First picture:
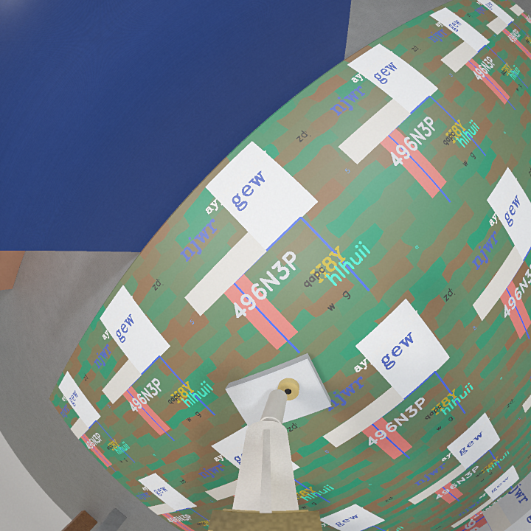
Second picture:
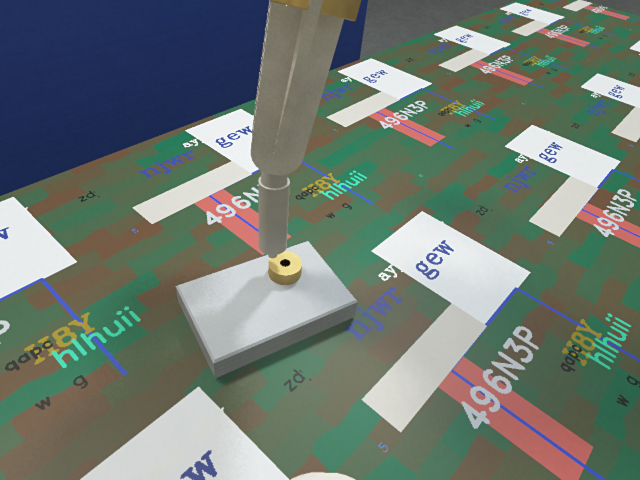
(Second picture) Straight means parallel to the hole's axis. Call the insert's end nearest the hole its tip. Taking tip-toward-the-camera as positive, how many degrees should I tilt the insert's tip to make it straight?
-3 degrees
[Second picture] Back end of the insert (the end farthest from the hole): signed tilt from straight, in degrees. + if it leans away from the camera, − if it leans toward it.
3°
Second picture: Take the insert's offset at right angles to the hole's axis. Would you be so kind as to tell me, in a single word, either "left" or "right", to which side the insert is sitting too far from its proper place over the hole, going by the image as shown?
left
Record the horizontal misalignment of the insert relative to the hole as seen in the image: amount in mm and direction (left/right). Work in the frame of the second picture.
6.2 mm left
